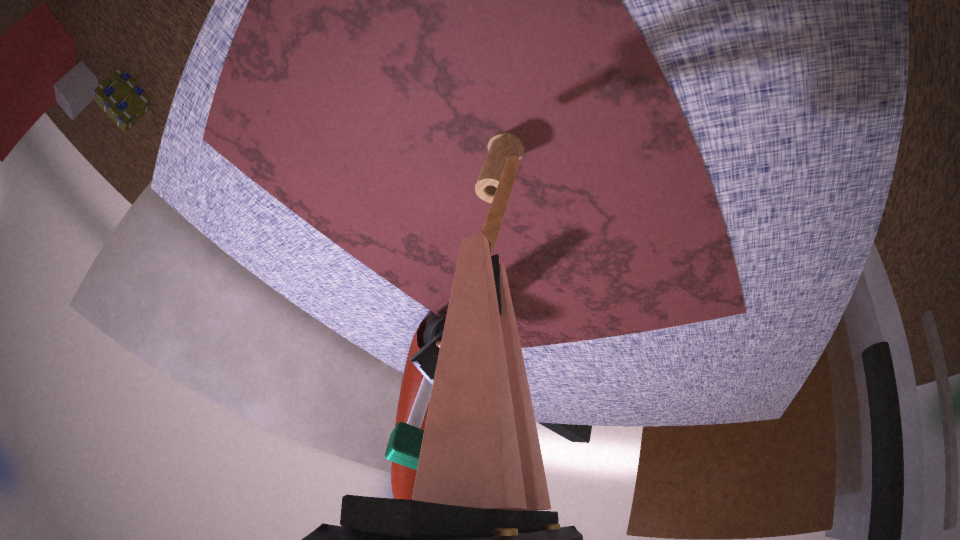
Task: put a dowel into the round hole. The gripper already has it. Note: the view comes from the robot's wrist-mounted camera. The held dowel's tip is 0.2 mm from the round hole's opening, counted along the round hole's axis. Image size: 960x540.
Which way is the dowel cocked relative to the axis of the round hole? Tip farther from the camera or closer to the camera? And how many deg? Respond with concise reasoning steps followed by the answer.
If it were straight, the dowel would be seen about 39° from end-on
It's seen about 40° from end-on
Its rear end leans 40 - 39 = 1° farther from the camera, so its tip points closer to the camera
=> Closer, 1°
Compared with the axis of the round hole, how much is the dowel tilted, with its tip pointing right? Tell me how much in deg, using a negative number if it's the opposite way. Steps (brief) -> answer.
Tip at (513, 161)
30 mm back along its center line: (498, 205)
If it were straight, that would be at (500, 205)
The difference has a component of 1.5 px left
At about 2.43 px/mm, that's 1.5 / 2.43 = 0.6 mm
Its rear end leans asin(0.6 / 30) = 1° that way, so its tip points right
=> 1
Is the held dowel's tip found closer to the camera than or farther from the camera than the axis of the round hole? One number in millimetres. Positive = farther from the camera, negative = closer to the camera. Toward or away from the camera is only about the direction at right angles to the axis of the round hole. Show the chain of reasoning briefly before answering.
Tip at (513, 161), round hole at (491, 191)
Gap along the axis ≈ 0.2 mm
Pushed straight in, it lands at (513, 161)
Its miss has a component of 35.7 px closer to the camera
Scale that way ≈ 1.49 px/mm
Offset = 35.7 / 1.49 = 24.0 mm
=> -24.0
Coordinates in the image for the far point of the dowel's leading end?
(512, 166)
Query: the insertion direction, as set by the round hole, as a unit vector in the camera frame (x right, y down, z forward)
[0.24, -0.81, 0.54]
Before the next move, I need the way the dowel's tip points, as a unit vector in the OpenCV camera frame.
[0.26, -0.81, 0.53]
